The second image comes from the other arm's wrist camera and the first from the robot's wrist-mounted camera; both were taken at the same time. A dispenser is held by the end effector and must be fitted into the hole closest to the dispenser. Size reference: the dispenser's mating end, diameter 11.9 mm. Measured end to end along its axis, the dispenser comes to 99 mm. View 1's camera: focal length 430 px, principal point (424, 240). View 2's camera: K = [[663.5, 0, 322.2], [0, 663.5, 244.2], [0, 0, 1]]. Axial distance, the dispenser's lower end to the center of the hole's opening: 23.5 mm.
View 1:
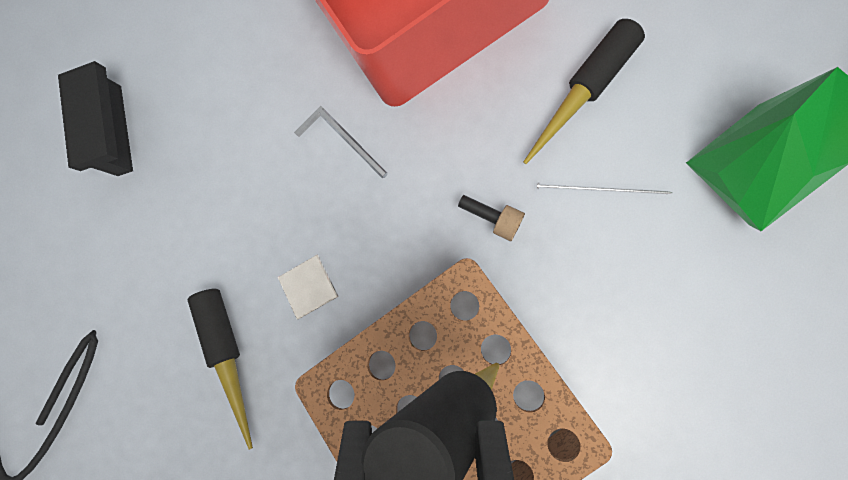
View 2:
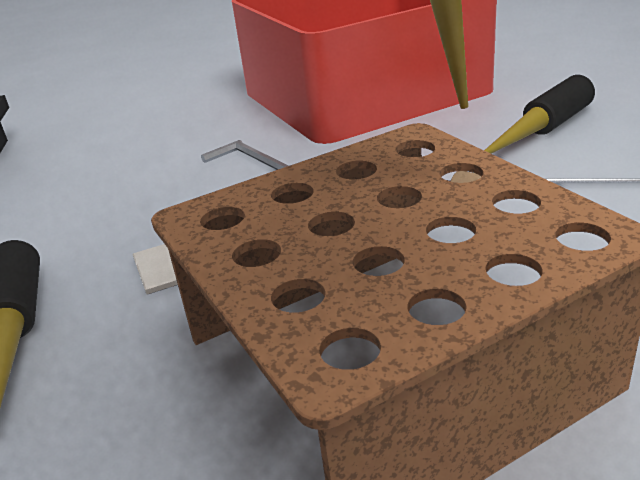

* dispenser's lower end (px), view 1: (496, 365)
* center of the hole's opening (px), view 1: (495, 349)
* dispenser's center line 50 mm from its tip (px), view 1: (466, 400)
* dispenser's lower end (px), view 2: (464, 107)
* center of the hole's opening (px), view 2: (461, 172)
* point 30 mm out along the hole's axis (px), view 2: (462, 81)
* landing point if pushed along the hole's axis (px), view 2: (463, 177)
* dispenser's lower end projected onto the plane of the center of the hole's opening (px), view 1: (496, 357)
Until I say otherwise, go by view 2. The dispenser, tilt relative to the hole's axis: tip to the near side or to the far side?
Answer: far side
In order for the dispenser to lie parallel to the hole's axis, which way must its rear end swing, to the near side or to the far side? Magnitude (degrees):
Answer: far side, 4°
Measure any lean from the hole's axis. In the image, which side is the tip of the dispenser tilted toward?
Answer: Right
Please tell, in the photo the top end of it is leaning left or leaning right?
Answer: left
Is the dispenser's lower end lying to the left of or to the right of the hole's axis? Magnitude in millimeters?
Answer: right, 1 mm
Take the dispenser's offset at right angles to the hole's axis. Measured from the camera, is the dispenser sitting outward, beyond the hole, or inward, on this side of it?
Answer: Inward
